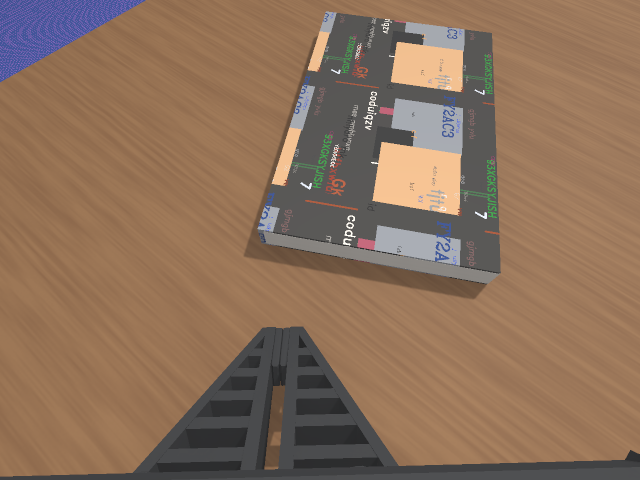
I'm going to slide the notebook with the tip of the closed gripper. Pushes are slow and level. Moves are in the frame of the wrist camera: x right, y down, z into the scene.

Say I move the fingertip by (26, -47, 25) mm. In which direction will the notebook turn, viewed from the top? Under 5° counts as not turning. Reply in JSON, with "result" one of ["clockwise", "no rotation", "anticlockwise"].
{"result": "no rotation"}

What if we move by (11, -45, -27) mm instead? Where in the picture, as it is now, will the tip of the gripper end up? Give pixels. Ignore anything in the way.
(317, 189)

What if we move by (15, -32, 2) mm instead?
(328, 241)
